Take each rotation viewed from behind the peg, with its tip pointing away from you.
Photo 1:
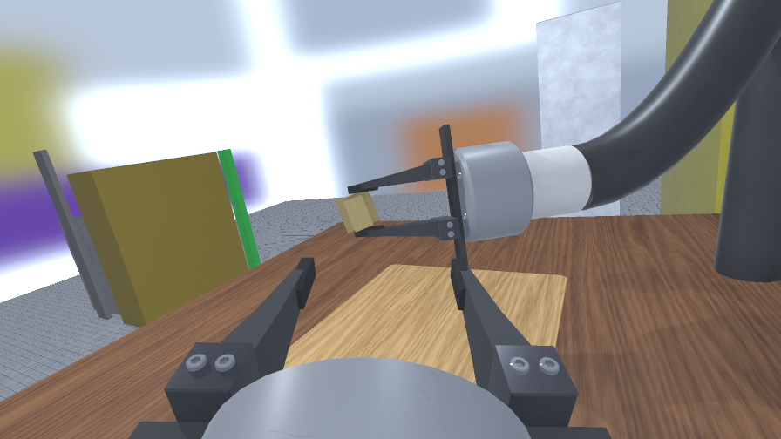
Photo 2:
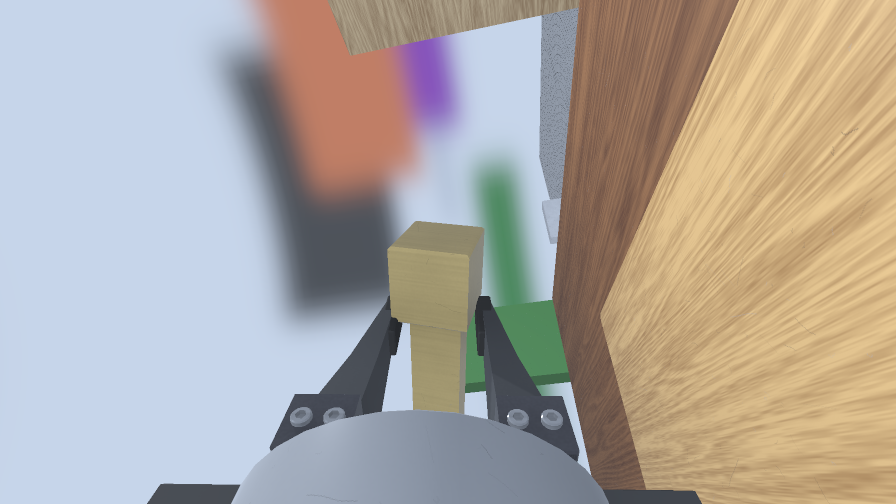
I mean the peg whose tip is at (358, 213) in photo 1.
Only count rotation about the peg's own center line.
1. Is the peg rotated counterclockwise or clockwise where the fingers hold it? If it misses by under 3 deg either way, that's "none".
clockwise
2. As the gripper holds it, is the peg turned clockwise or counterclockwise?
clockwise
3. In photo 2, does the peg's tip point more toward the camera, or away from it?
away
